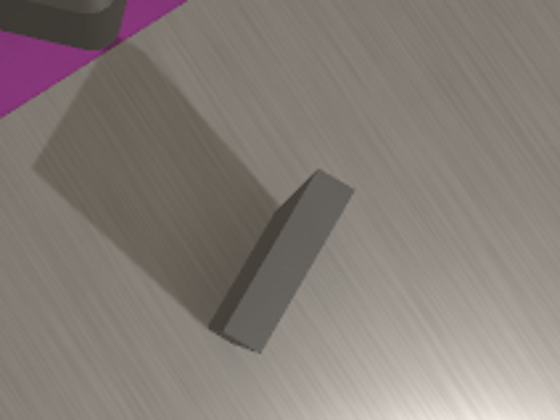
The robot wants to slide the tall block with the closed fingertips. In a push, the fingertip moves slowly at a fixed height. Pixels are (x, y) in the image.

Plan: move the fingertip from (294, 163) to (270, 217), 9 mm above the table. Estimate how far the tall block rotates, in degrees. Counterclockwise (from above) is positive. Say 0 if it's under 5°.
0
